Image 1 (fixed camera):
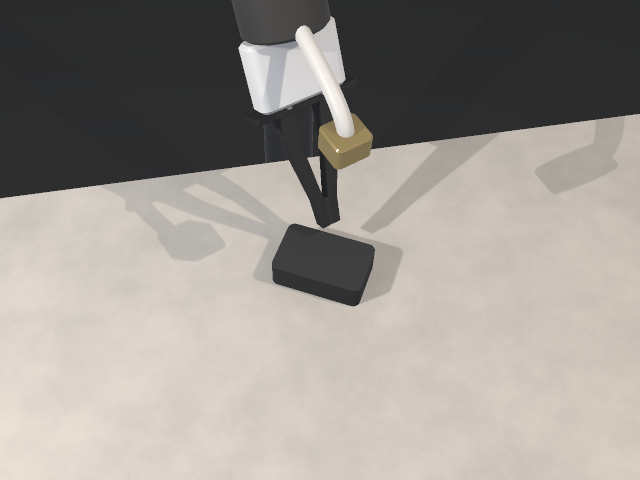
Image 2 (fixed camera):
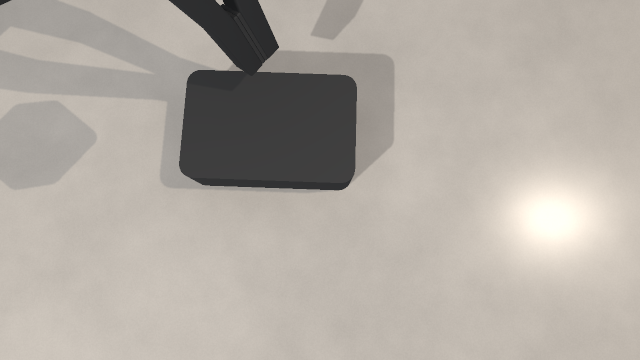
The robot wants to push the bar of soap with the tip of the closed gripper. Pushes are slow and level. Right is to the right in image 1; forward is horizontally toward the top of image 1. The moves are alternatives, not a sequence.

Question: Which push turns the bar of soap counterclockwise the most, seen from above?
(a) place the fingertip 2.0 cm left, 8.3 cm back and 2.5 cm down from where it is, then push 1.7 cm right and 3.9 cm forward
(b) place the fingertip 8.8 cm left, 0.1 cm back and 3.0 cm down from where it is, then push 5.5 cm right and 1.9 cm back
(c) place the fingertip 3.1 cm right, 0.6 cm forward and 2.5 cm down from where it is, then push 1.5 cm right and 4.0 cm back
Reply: (a)

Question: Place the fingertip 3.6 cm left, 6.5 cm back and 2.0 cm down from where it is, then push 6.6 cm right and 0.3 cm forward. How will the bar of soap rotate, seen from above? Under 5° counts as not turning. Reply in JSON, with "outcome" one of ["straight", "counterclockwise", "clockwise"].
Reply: {"outcome": "counterclockwise"}

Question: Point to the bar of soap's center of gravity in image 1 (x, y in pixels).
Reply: (323, 264)

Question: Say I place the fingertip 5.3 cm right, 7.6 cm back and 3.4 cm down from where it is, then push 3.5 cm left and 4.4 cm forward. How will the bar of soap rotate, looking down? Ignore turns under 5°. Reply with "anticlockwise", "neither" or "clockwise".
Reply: anticlockwise

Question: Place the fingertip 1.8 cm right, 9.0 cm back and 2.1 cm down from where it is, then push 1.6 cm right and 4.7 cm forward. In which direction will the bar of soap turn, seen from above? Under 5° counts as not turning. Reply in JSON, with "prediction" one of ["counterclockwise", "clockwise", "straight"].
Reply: {"prediction": "counterclockwise"}

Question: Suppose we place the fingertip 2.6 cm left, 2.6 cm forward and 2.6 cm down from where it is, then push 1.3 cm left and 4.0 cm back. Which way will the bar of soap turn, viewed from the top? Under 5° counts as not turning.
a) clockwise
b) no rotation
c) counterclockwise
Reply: c

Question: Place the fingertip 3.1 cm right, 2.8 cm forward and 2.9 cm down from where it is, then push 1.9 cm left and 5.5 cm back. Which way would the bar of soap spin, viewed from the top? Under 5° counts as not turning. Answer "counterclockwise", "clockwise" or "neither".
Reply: clockwise

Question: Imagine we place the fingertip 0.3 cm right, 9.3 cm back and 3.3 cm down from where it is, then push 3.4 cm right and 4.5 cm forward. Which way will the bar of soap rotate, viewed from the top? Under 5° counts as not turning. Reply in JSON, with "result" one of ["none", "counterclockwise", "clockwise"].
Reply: {"result": "counterclockwise"}

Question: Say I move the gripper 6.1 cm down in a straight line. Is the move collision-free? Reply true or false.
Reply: false
